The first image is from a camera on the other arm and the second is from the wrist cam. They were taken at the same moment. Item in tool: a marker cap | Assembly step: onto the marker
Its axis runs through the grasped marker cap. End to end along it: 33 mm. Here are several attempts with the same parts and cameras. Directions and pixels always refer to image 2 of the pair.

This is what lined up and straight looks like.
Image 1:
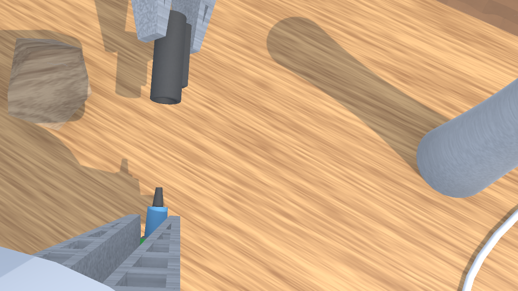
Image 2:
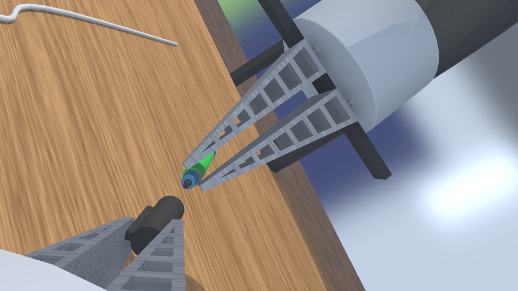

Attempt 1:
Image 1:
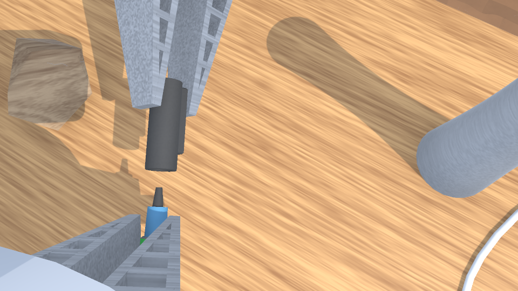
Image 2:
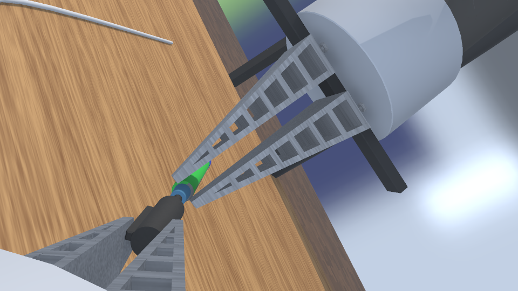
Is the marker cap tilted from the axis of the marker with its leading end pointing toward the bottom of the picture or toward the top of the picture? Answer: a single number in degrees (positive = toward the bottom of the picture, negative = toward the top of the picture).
0
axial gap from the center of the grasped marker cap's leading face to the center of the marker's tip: 6.1 mm

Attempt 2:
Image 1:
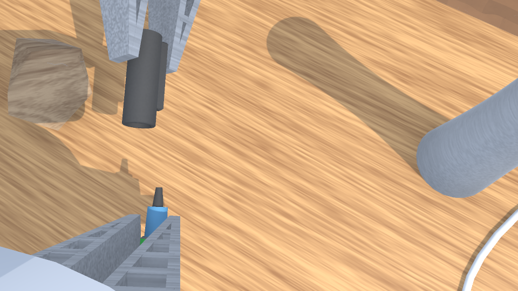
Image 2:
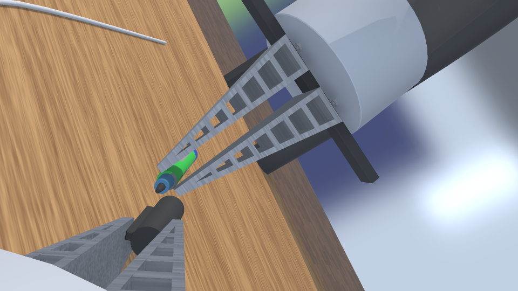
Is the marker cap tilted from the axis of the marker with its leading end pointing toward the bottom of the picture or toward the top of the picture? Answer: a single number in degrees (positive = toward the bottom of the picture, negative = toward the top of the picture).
0
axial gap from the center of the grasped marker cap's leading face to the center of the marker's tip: 20.7 mm

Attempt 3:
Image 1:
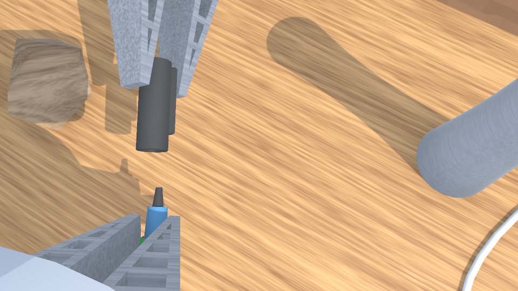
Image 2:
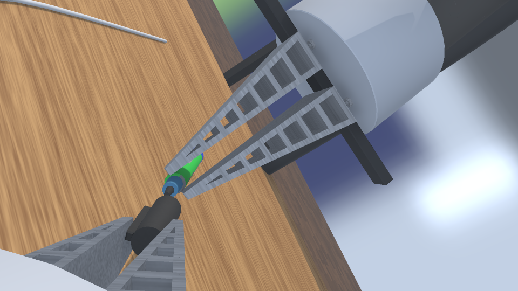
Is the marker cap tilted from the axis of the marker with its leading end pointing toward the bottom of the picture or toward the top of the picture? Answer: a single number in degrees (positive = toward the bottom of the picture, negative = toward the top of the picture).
0
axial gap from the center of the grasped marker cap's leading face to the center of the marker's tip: 12.9 mm

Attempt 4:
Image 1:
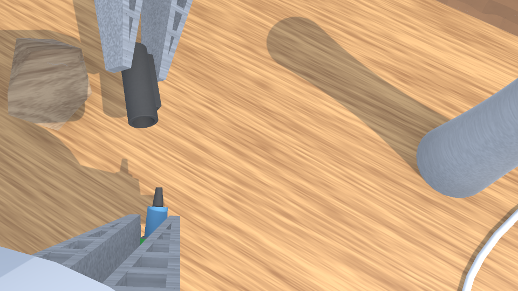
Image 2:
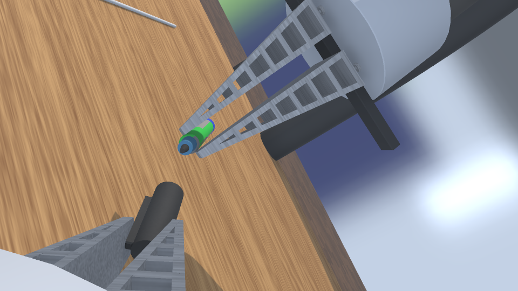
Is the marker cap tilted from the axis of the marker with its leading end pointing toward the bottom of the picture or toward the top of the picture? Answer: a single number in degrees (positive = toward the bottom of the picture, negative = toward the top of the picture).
-19
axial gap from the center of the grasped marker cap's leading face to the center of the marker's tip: 25.0 mm
